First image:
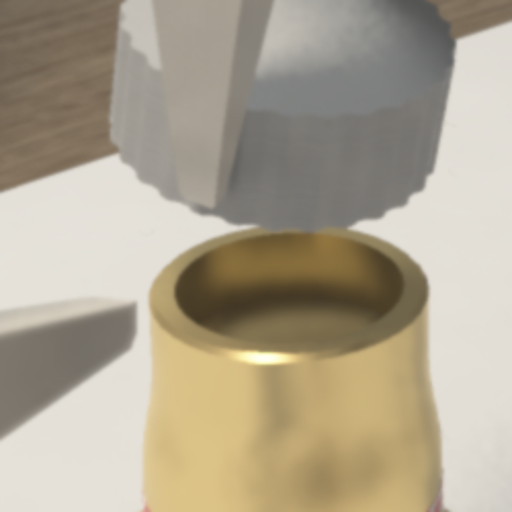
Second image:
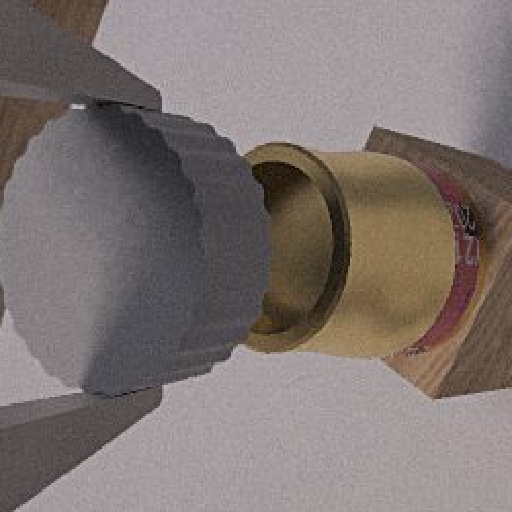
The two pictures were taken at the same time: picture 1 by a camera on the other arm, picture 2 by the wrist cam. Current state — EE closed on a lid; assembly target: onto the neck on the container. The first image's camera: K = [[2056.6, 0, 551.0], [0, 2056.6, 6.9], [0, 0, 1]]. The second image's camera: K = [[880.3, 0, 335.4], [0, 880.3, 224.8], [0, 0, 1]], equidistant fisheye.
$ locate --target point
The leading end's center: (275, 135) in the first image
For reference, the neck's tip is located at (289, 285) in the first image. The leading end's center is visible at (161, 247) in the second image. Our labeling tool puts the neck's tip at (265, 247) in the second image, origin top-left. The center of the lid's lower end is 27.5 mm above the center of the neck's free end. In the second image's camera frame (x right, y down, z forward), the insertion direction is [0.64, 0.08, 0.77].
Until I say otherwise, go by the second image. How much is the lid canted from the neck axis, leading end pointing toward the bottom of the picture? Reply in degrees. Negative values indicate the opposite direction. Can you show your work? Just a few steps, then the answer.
Leading end at (161, 247)
20 mm back along its center line: (89, 249)
If it were straight, that would be at (76, 241)
The difference has a component of 7.7 px toward the bottom of the picture
At about 5.67 px/mm, that's 7.7 / 5.67 = 1.4 mm
Its back end leans asin(1.4 / 20) = 4° that way, so its leading end points toward the top of the picture
=> -4

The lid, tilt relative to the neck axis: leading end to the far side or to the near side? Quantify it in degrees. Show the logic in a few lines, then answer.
If it were straight, the lid would be seen about 51° from end-on
It's seen about 40° from end-on
Its back end leans 51 - 40 = 11° to the near side, so its leading end points to the far side
=> far side, 11°
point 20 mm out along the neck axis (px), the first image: (287, 174)
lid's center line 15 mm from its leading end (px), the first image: (286, 54)
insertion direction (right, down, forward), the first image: [-0.03, 0.93, 0.36]
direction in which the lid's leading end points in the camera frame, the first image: [-0.18, 0.86, 0.47]
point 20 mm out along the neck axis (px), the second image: (195, 241)
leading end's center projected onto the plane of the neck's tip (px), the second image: (261, 255)
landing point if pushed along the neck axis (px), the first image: (278, 288)

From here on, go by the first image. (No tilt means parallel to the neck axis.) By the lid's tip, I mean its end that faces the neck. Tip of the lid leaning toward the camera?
No

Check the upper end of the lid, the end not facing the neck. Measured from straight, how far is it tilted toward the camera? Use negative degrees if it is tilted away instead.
9°
